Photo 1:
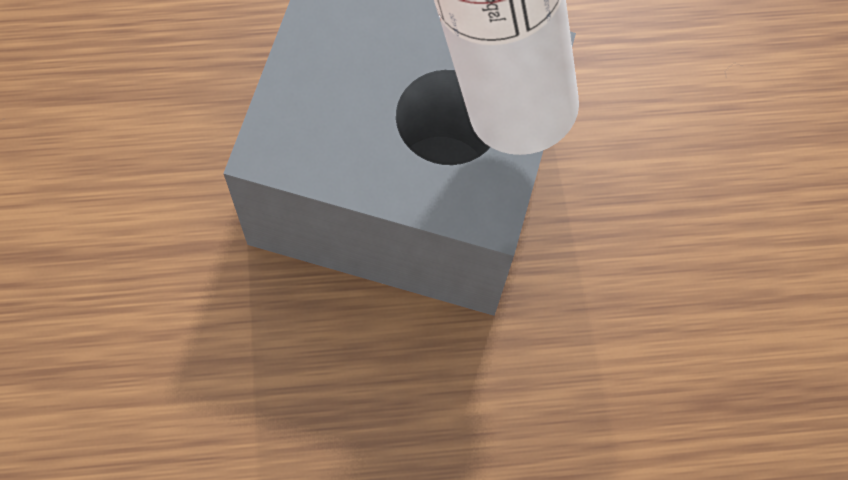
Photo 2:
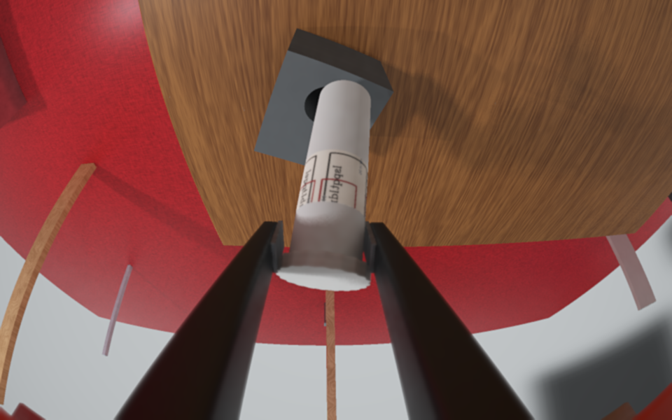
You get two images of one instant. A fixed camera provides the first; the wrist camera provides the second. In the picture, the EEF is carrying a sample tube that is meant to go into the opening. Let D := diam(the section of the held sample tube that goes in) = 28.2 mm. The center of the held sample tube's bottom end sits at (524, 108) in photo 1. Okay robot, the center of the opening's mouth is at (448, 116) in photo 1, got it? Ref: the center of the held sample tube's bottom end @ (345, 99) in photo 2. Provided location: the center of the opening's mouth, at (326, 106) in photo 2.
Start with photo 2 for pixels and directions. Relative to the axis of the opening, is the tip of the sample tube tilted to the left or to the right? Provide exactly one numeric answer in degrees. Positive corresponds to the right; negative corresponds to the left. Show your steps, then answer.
Tip at (345, 99)
50 mm back along its center line: (336, 171)
If it were straight, that would be at (350, 155)
The difference has a component of 14.8 px to the left
At about 2.31 px/mm, that's 14.8 / 2.31 = 6.4 mm
Its tail end leans asin(6.4 / 50) = 7° that way, so its tip points to the right
=> 7

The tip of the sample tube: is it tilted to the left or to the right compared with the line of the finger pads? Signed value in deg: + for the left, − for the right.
-6

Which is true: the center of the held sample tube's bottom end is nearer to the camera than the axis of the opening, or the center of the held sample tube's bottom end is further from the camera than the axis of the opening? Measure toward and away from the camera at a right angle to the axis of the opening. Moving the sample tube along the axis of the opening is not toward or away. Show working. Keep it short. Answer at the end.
Photo 2: tip at (345, 99), opening at (326, 106)
Photo 1: tip at (524, 108), opening at (448, 116)
Let g be the gap along the axis, d the offset away from photo 2's camera, and s the offset to the right in photo 2
s ≈ 11.1 mm
In photo 2 it looks -4.3 mm out along the axis: 0.49 g + 0.87 d - 0.05 s = -4.3
In photo 1 it looks 4.3 mm out along the axis: 0.44 g - 0.25 d - 0.86 s = 4.3
Solving: g = 22.0 mm, d = -16.7 mm
=> Nearer

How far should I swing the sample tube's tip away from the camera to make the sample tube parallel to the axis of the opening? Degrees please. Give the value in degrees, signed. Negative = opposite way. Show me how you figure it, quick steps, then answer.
If it were straight, the sample tube would be seen about 28° from end-on
It's seen about 40° from end-on
Its tail end leans 40 - 28 = 12° further from the camera, so its tip points nearer to the camera
=> 12
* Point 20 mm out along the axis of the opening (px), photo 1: (452, 82)
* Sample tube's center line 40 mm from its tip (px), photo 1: (504, 15)
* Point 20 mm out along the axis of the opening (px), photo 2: (326, 123)
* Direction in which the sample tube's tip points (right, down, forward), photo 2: [0.10, -0.88, 0.47]
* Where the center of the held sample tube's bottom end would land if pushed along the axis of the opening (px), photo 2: (343, 83)
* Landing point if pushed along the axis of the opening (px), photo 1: (514, 144)

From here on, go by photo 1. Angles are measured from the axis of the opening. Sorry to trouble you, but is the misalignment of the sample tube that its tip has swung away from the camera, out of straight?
No

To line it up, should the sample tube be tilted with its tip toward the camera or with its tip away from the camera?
Tilt it 3° with its tip away from the camera.
